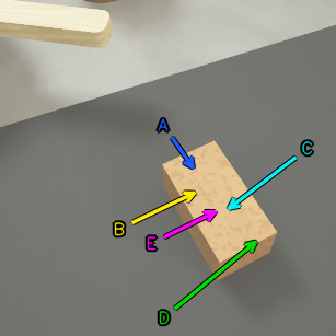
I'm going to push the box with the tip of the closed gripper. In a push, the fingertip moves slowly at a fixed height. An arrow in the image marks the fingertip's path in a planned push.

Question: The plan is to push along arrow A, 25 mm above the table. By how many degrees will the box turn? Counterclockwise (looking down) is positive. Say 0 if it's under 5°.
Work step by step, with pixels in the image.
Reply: The push goes from (172, 138) to (192, 167).
In the image, it goes mostly down.
The center of mass is at (215, 208). Projected to the push's height, it's at (216, 201).
The push's line passes through the center of mass.
Pushing down, through the center of mass, slides it with almost no turn.
Answer: 0
